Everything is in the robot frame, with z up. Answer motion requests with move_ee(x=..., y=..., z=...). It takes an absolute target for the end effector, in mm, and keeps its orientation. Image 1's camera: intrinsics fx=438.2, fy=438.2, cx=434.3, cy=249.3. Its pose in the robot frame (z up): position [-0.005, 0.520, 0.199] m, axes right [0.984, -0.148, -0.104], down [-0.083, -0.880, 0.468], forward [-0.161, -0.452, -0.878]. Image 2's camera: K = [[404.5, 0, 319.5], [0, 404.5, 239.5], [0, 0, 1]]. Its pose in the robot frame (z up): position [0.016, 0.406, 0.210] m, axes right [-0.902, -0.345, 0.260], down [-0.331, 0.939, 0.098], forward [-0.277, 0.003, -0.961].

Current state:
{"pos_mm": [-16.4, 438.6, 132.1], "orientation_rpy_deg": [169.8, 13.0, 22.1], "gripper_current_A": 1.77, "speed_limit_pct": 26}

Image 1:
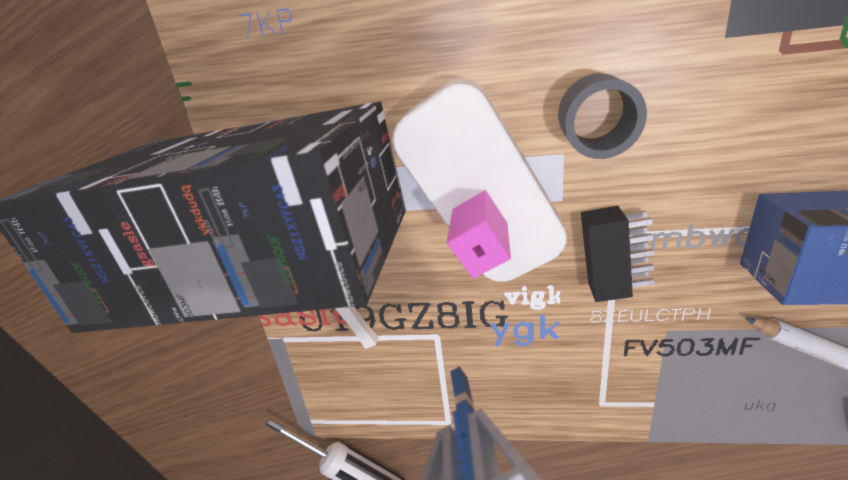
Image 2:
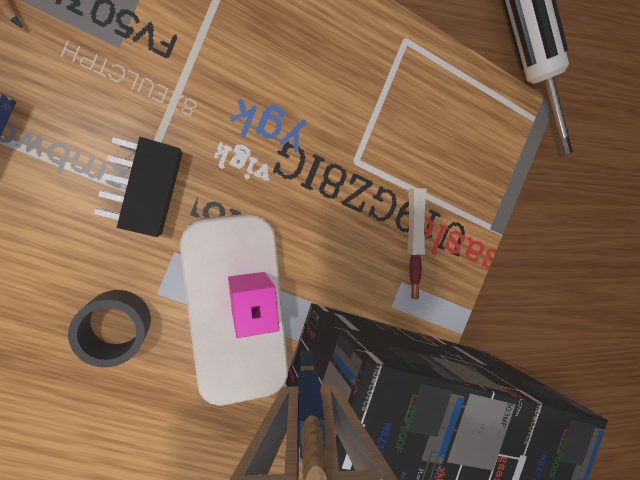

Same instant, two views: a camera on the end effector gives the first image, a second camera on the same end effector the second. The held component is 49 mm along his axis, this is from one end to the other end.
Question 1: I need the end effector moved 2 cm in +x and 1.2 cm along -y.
move_ee(x=3.6, y=426.6, z=132.1)
